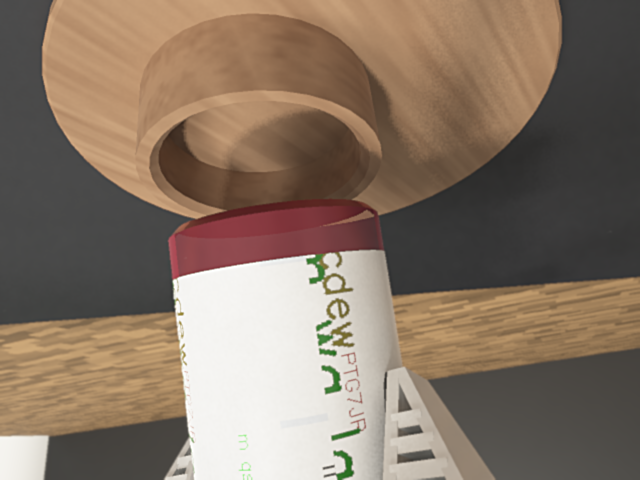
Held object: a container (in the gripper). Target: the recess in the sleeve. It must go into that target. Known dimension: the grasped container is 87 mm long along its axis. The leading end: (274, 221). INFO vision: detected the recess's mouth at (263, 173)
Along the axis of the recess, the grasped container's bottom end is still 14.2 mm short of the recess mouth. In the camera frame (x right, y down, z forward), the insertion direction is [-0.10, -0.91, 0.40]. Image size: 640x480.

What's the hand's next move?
Tilt the container's tail end 4° left and 17° closer to the camera, pivoting on its leading end. Move the container 2 mm left and 1 mm farther from the camera. Then slide it straight in.
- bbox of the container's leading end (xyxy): [177, 198, 367, 238]
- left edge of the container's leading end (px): (179, 233)
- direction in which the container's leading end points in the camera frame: [-0.14, -0.98, 0.11]
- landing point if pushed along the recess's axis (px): (271, 171)
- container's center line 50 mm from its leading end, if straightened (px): (290, 446)
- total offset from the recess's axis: 2 mm
